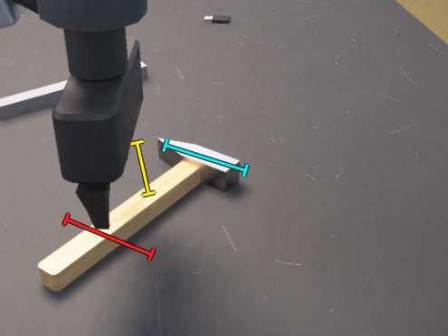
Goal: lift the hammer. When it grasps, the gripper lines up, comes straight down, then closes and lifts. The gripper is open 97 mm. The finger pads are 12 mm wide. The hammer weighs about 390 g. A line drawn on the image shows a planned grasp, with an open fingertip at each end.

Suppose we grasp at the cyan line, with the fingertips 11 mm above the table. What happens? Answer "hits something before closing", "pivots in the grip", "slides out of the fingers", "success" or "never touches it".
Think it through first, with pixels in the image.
Open fingertips: (165, 145) and (245, 170)
Way in: clear.
The fingers overlap it by 14 mm from their tips.
They meet a corner or a slope.
That's too steep for friction to hold.
Answer: slides out of the fingers
